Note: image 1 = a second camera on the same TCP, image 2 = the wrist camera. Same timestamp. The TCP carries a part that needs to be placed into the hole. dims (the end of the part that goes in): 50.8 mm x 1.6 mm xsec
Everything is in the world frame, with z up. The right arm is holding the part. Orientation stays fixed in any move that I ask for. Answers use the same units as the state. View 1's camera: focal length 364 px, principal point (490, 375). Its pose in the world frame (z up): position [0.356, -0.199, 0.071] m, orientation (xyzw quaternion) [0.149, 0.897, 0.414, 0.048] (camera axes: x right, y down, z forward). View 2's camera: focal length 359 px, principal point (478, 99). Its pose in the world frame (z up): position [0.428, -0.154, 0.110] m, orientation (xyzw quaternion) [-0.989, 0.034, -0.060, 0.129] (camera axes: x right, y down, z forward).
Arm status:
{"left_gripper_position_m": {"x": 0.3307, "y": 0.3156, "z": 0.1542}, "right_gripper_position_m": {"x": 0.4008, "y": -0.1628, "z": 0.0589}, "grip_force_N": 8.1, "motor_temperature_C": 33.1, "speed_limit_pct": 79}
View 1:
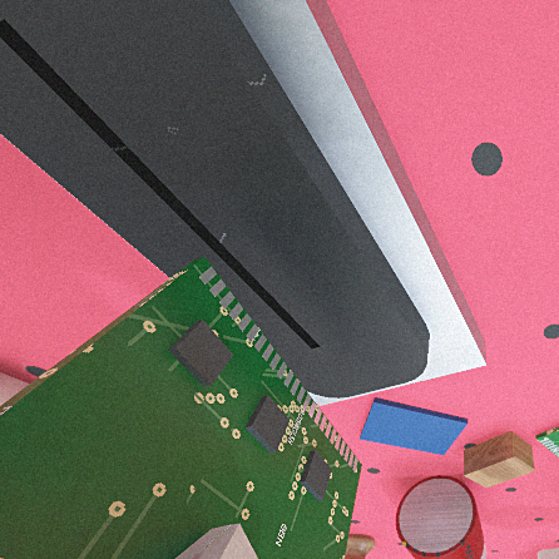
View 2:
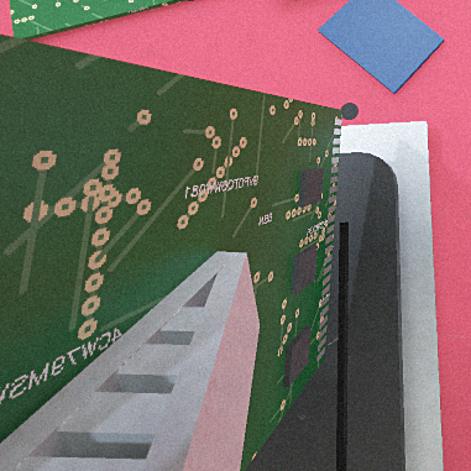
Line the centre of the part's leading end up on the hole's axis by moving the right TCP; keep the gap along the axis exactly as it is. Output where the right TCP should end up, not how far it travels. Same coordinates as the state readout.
{"x": 0.4009, "y": -0.1878, "z": 0.0589}
